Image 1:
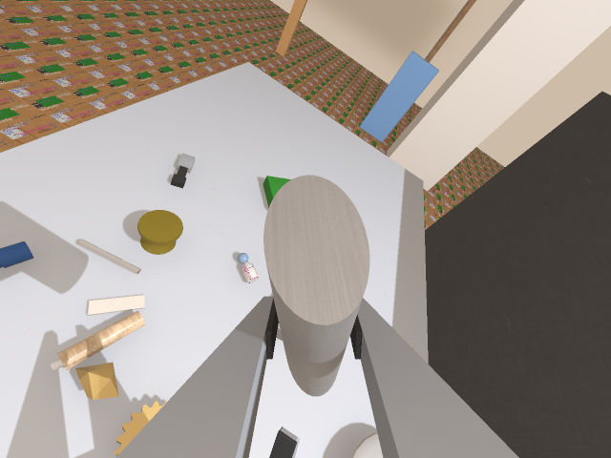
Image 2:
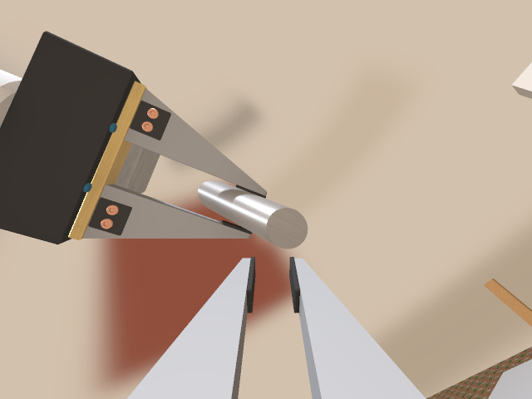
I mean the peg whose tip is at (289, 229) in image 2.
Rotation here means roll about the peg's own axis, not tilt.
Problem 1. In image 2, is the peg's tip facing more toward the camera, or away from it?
toward
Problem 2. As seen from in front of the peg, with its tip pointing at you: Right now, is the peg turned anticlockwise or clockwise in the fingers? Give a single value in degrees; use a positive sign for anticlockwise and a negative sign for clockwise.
-5
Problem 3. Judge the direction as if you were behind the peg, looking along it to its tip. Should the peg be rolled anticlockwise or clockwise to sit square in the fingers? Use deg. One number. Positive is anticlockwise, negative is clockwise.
-5
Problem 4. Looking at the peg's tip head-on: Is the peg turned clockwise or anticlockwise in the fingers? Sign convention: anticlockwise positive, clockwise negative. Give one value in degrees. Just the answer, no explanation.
-5
